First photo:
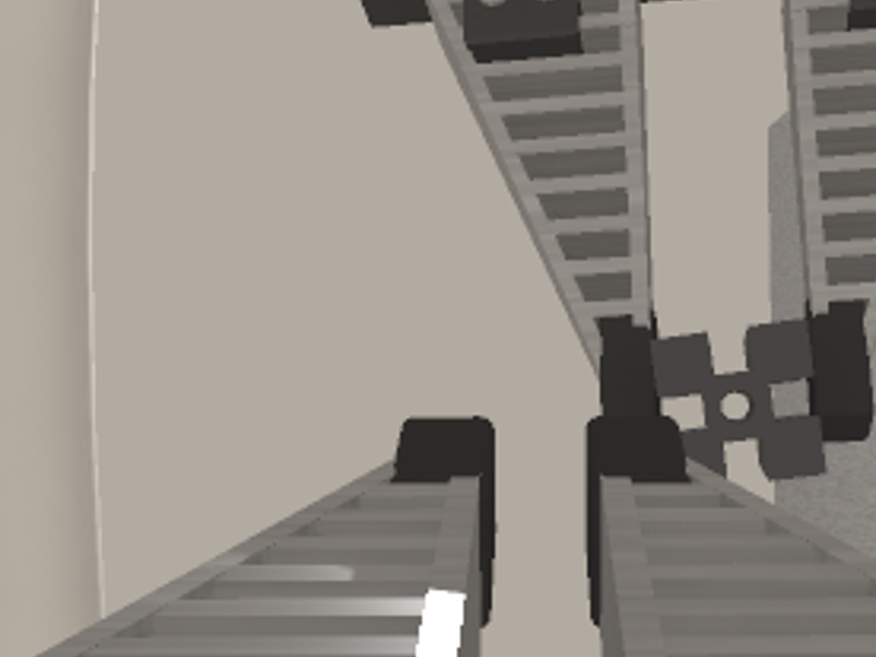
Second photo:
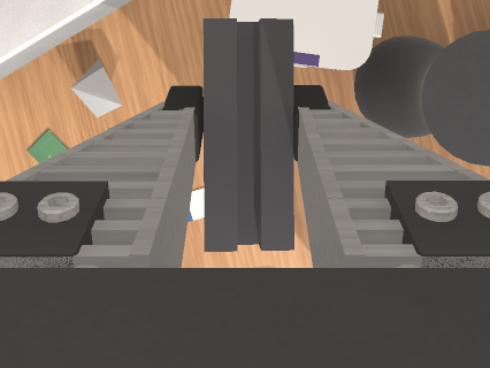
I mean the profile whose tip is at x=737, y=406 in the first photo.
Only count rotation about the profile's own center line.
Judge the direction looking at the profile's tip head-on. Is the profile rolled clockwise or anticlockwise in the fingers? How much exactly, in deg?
4° anticlockwise

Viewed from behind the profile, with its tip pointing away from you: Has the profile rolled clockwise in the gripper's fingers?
Yes

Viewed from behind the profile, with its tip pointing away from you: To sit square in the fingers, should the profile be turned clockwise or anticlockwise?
Anticlockwise

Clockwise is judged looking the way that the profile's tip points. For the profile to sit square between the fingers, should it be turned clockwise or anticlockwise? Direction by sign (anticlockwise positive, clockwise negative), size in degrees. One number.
4
